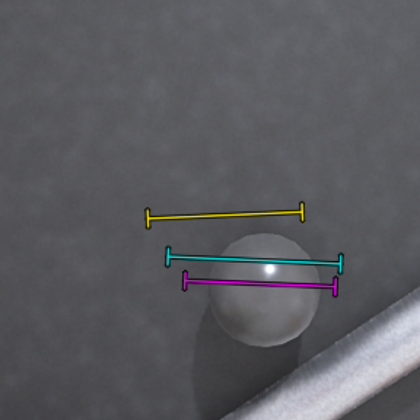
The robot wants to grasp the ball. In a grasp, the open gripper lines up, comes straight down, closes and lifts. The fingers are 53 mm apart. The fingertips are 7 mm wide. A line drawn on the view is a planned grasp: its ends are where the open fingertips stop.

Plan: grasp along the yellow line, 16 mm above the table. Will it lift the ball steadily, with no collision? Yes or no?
No
